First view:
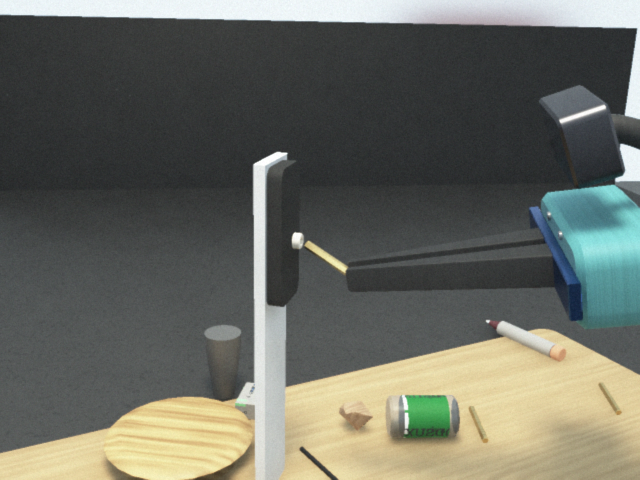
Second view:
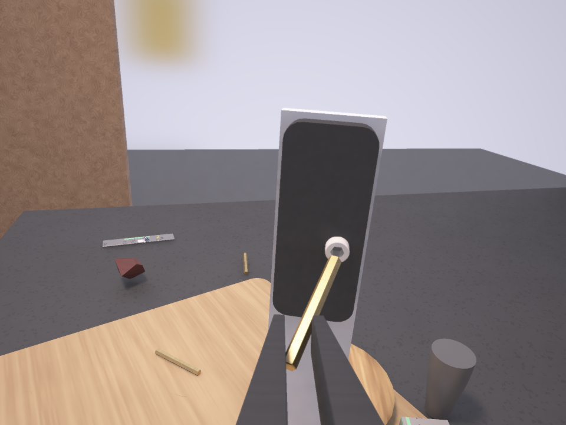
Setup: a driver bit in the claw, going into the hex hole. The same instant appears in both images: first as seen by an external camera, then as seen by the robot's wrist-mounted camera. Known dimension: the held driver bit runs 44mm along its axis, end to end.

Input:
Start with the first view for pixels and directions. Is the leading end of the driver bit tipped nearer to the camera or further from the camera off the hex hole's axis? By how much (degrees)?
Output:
9 degrees further

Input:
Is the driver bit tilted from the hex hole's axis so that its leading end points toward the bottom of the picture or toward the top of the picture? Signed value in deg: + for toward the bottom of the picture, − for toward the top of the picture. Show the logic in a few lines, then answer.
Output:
Leading end at [306, 244]
20 mm back along its center line: [333, 262]
If it were straight, that would be at [339, 247]
The difference has a component of 15.1 px toward the bottom of the picture
At about 1.74 px/mm, that's 15.1 / 1.74 = 8.7 mm
Its back end leans asin(8.7 / 20) = 26° that way, so its leading end points toward the top of the picture
So: -26
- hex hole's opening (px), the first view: [301, 241]
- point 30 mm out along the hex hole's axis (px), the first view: [351, 246]
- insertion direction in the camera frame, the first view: [-0.96, -0.10, 0.25]
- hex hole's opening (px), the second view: [337, 252]
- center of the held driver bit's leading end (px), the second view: [335, 259]
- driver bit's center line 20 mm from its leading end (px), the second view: [316, 302]
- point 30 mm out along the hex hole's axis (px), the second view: [337, 297]
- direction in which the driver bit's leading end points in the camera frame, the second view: [0.40, -0.64, 0.66]
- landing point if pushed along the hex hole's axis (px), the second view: [335, 255]
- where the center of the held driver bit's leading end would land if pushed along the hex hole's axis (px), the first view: [301, 243]

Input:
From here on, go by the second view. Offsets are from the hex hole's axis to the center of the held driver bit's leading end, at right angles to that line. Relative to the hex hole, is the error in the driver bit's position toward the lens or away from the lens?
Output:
Away from the lens
